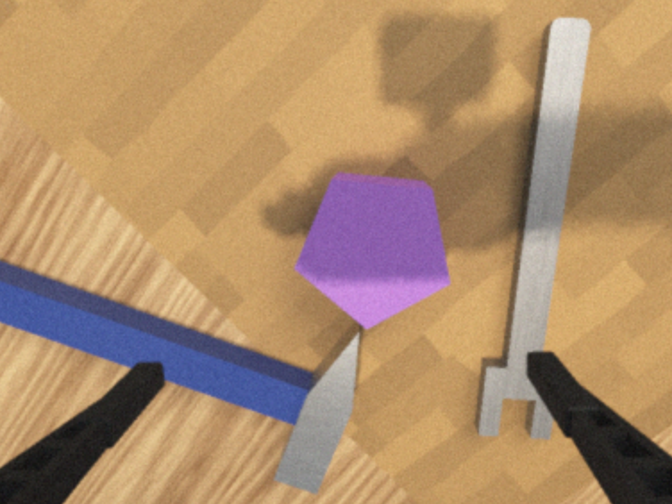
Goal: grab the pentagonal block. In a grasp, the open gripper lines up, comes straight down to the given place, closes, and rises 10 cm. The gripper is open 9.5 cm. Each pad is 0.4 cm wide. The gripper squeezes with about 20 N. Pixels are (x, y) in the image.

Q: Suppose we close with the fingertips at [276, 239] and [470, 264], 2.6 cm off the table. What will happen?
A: It's held firmly, and lifts cleanly.
